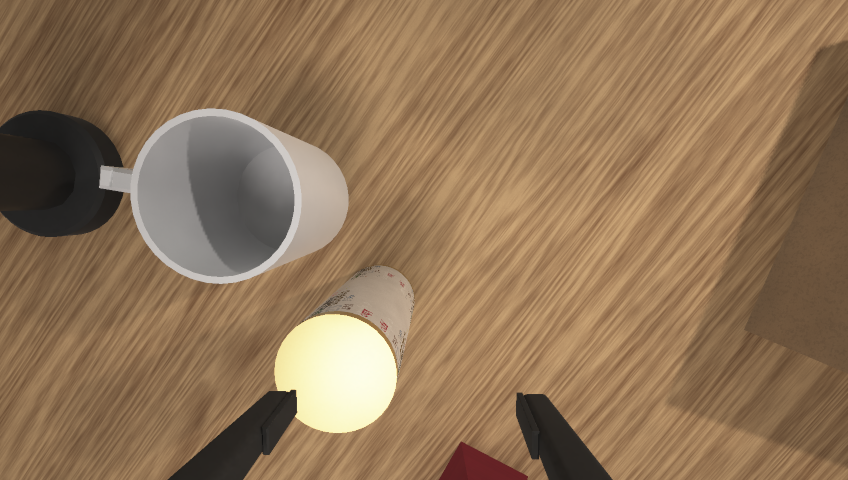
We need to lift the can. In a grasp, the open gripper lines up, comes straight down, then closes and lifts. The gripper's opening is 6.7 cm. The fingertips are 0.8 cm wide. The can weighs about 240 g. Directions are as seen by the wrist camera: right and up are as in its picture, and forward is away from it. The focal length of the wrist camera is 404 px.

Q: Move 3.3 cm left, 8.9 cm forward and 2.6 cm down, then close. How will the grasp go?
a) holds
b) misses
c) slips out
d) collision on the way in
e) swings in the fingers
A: c

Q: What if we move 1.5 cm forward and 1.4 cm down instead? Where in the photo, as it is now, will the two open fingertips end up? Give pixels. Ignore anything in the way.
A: (311, 424) and (505, 427)
